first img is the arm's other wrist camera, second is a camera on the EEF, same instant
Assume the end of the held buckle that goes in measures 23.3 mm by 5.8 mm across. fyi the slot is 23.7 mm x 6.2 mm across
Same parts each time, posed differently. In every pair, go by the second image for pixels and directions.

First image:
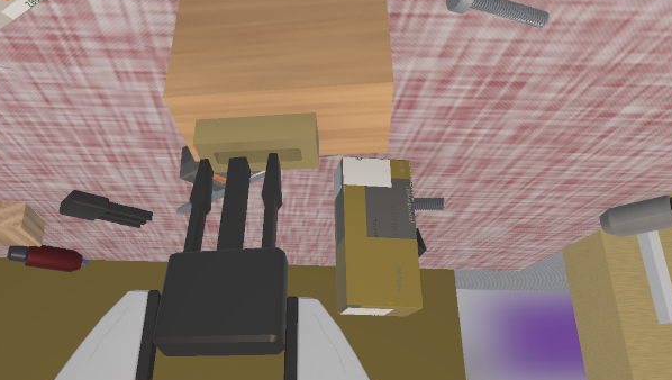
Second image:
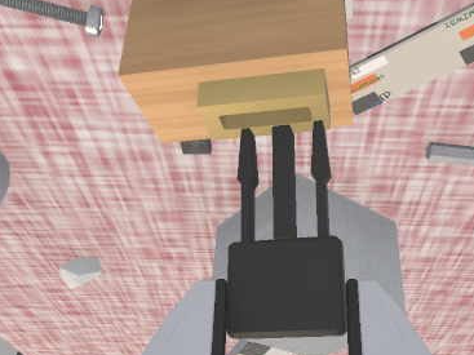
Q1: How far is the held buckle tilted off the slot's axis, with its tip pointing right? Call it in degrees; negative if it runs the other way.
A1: -1
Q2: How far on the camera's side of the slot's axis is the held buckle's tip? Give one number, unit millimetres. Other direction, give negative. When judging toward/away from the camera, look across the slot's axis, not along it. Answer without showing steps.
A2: -0.6
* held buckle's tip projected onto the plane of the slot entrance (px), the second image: (283,120)
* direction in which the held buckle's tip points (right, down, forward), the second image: [-0.02, -0.96, 0.29]

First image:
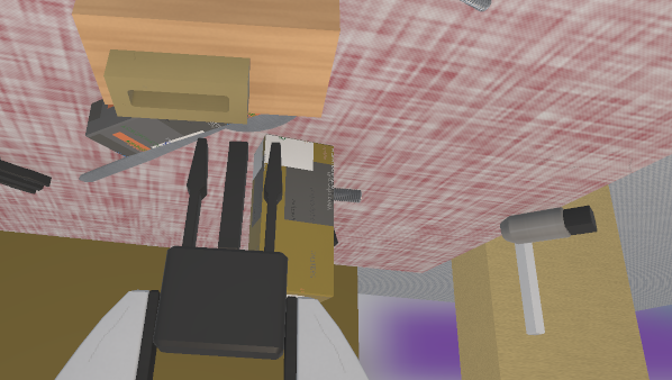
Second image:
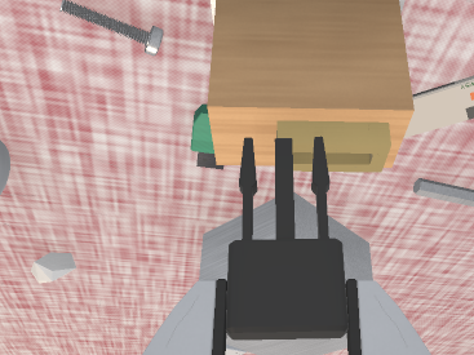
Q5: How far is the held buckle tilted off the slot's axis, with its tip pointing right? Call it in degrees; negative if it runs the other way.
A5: -1
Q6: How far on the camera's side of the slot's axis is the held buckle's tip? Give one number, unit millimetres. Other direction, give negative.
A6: 13.7
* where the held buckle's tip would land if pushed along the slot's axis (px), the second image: (283,133)
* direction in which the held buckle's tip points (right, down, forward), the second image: [-0.02, -0.89, 0.46]

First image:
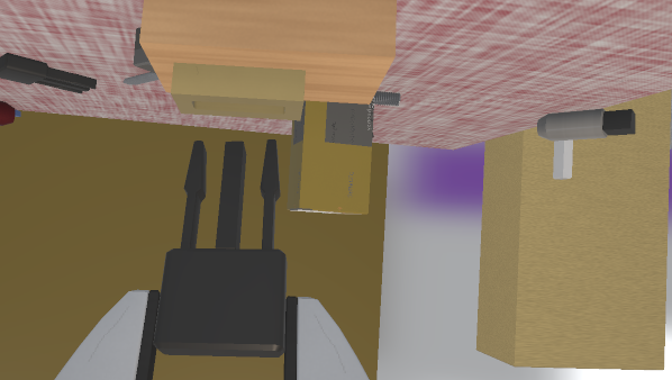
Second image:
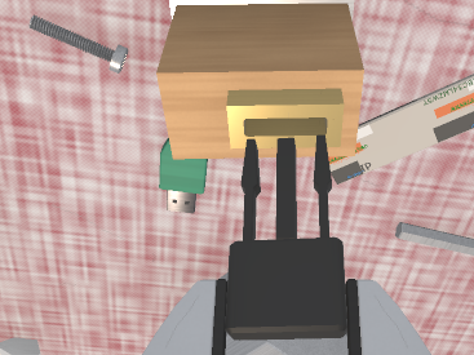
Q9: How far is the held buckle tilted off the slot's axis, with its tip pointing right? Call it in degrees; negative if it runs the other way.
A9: 2
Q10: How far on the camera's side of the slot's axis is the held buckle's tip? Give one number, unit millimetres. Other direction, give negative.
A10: 1.8
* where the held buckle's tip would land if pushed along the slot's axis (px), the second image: (285,121)
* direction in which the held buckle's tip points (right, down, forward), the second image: [0.00, -0.89, 0.46]

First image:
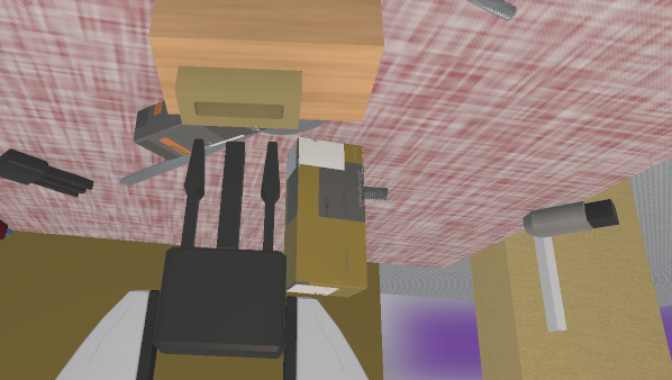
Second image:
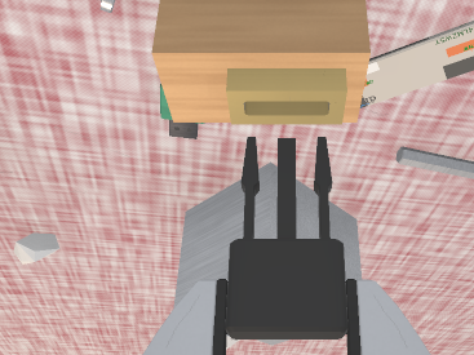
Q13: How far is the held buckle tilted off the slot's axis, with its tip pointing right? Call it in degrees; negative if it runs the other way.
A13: 0
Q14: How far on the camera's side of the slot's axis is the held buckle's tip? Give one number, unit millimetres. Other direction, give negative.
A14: 0.0
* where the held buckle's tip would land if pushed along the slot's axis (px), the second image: (286,108)
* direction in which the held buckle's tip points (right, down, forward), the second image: [0.00, -0.89, 0.46]
